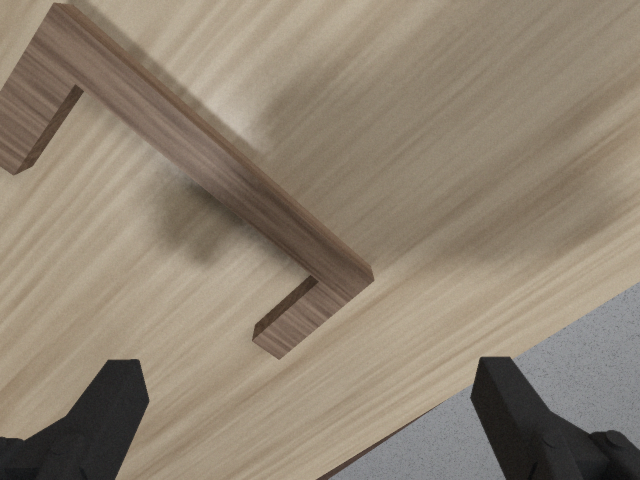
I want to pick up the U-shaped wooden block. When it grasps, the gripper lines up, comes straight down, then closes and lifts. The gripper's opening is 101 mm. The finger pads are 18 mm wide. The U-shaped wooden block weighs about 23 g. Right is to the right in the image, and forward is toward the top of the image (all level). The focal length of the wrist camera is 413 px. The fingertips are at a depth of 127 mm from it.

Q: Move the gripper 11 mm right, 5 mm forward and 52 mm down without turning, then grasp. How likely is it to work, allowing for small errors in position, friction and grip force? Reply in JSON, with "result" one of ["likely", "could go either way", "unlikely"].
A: {"result": "likely"}

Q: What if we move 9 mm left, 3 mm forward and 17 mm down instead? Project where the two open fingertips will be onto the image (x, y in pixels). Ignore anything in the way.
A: [135, 338] and [433, 336]

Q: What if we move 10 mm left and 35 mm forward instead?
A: [82, 283] and [461, 282]

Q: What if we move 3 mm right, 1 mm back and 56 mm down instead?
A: [200, 282] and [435, 281]

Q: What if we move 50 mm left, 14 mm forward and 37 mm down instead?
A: [36, 279] and [312, 278]
